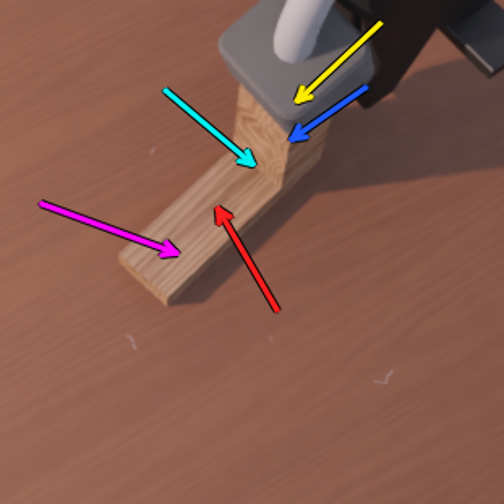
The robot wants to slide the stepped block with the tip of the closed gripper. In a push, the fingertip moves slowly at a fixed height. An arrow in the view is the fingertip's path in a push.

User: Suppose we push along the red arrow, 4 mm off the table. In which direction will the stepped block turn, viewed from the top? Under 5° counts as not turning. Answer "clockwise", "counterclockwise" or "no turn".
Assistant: clockwise
